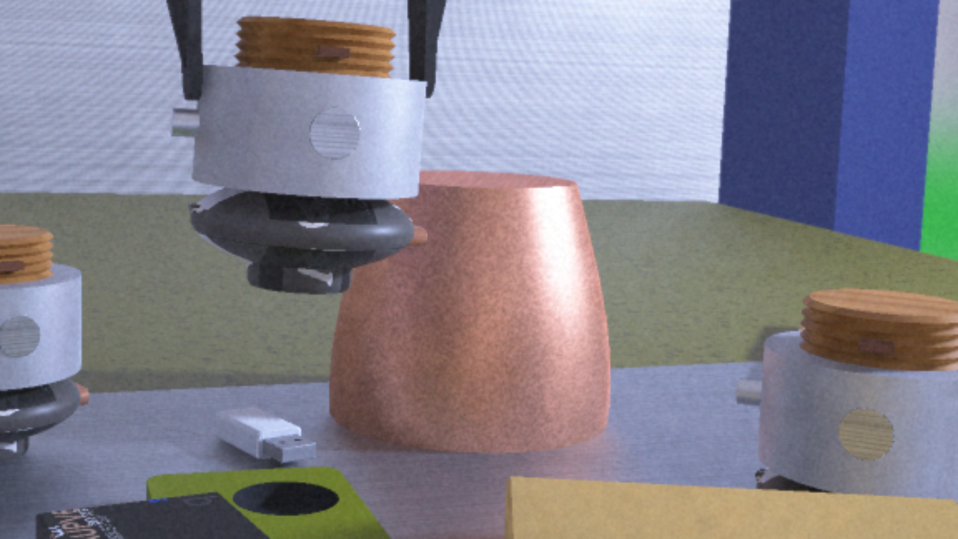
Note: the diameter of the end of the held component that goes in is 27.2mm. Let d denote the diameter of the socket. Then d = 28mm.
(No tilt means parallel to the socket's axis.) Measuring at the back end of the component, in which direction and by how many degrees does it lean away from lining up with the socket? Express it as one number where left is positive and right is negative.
-2°
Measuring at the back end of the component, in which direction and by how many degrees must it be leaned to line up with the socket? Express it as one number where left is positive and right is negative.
+2°
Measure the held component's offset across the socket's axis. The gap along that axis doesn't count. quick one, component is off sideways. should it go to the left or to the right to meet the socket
to the left
